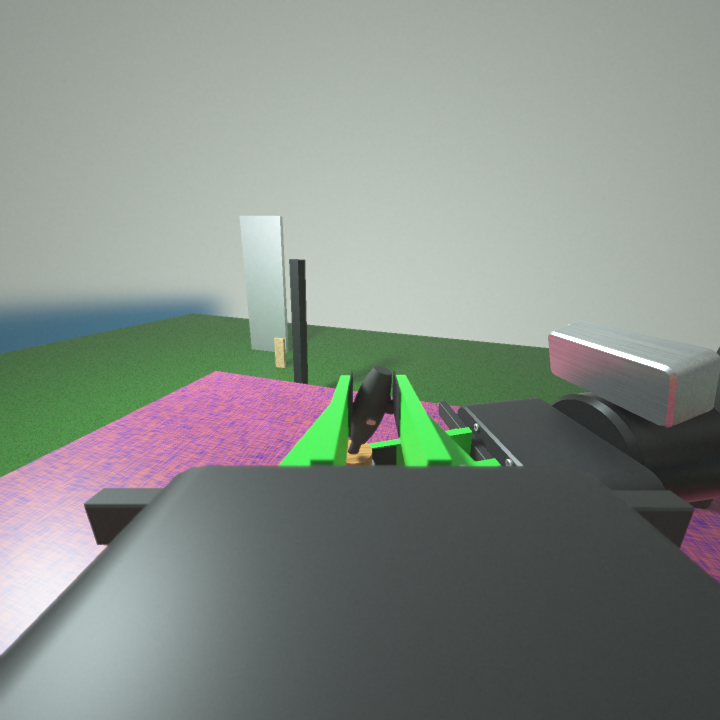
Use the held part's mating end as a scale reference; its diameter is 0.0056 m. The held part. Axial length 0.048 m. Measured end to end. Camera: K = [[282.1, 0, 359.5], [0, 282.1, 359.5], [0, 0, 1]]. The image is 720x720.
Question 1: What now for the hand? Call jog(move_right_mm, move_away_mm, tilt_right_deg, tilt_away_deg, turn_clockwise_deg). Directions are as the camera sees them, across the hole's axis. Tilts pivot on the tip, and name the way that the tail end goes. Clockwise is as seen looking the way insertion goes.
jog(0.1, 4.4, -18, 1, 0)
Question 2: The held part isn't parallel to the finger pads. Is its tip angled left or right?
Left
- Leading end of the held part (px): (353, 450)
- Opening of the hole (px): (353, 450)
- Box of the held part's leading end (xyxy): [348, 447, 358, 454]
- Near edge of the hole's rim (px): (353, 454)
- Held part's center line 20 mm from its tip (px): (364, 419)
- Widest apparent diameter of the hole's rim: 12 px
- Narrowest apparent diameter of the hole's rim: 7 px
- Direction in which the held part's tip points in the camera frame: [-0.30, 0.90, 0.33]
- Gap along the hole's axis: 3.4 mm
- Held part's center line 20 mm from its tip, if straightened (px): (352, 417)
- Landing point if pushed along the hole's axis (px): (353, 456)
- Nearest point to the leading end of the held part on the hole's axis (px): (353, 445)
